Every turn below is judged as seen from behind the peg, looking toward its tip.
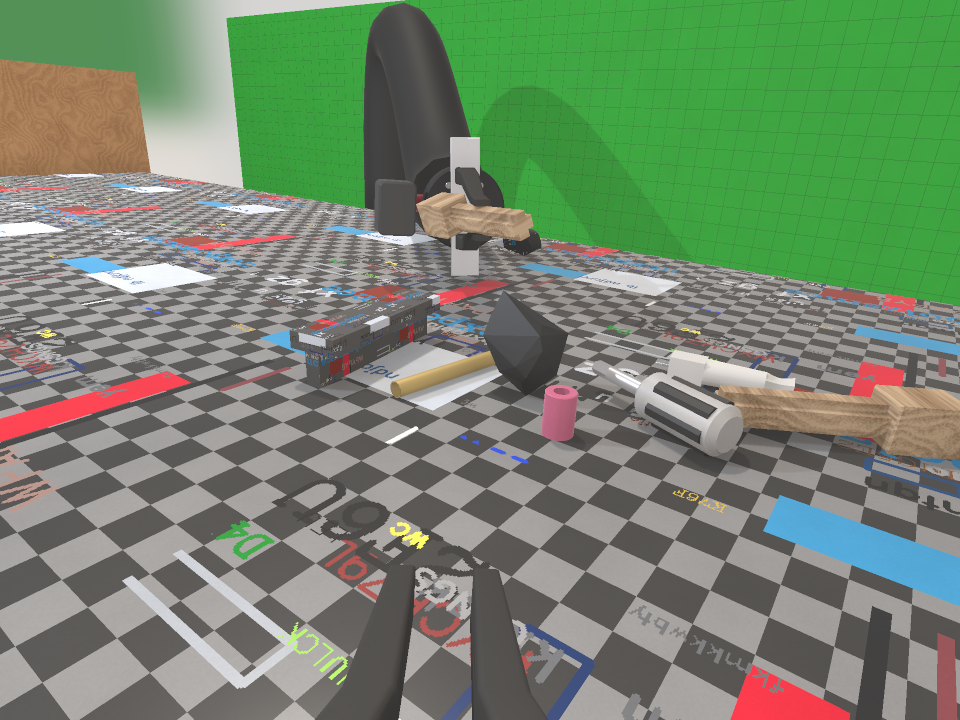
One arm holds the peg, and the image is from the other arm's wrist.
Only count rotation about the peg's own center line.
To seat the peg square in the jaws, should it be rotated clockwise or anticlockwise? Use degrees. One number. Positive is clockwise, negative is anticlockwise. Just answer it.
-20
